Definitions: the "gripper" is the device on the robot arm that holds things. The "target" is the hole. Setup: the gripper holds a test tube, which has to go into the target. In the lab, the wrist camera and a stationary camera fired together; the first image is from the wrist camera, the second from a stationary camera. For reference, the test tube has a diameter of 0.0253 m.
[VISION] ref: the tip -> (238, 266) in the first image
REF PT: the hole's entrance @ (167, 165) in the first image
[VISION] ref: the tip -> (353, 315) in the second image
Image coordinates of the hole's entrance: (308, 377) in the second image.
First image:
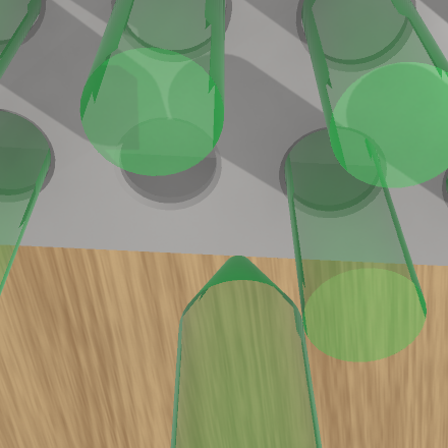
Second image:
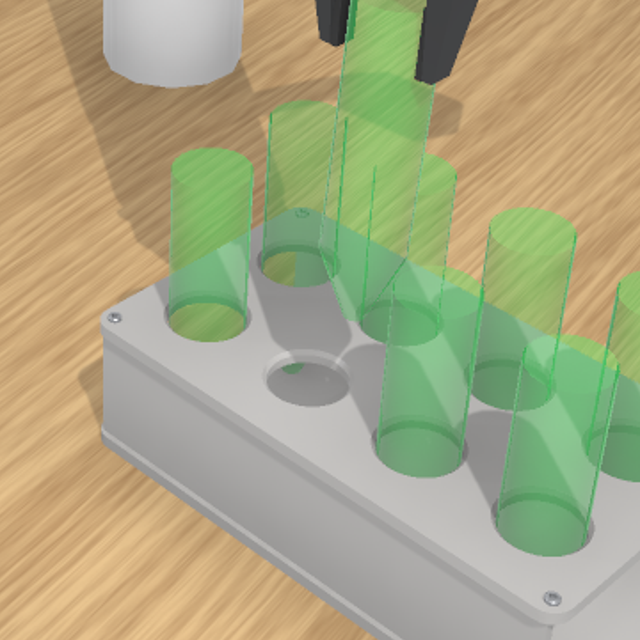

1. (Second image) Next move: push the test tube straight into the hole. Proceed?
Not yet. Tilt the test tube's back end 3 degrees to the left and 2 degrees nearer to the camera, pivoting on its tip. Move the test tube 11.9 mm to the left and 14.9 mm further from the camera. Then slide it straight in.
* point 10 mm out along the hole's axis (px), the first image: (165, 185)
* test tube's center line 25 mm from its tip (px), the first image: (241, 338)
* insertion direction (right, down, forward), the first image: [0.00, -0.50, 0.87]
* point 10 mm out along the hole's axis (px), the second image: (310, 351)
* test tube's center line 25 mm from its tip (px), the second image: (364, 242)
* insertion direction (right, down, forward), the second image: [-0.01, 0.83, 0.56]
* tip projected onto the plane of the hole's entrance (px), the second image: (344, 411)
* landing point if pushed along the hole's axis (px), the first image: (236, 182)
